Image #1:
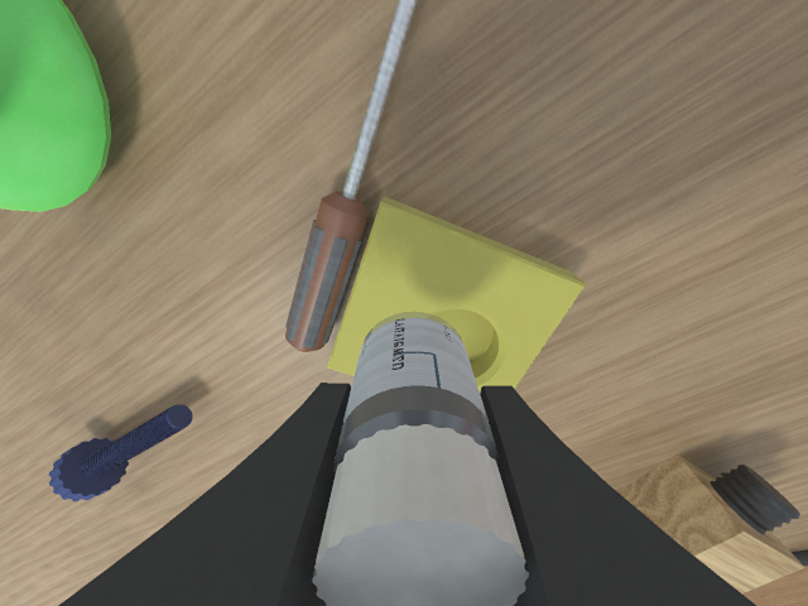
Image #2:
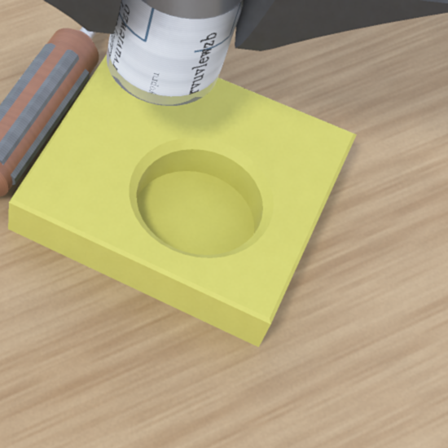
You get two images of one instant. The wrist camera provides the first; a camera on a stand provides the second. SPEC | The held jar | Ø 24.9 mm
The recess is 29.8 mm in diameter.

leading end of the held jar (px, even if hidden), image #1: (412, 354)
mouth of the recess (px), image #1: (455, 351)
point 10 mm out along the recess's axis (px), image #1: (458, 370)
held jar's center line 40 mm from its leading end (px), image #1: (418, 522)
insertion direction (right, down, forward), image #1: [0.03, -0.45, 0.89]
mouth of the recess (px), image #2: (201, 195)
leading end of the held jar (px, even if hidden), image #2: (161, 68)
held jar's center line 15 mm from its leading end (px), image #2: (174, 19)
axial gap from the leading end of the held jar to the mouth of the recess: 24.8 mm
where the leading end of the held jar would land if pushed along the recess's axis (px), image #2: (146, 136)
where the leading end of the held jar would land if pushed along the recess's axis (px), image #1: (414, 309)

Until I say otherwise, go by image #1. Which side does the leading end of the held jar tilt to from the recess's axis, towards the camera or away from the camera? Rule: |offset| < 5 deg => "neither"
neither

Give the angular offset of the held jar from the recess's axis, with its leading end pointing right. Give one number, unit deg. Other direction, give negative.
-2

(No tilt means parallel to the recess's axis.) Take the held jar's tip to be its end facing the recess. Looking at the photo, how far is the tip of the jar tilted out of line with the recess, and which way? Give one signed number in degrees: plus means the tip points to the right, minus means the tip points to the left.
-2°

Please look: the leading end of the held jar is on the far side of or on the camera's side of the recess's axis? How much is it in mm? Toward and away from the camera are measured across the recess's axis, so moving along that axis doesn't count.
camera's side, 16.9 mm

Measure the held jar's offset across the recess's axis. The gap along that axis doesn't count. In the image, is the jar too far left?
Yes

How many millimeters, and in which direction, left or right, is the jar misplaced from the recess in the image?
11.8 mm, left
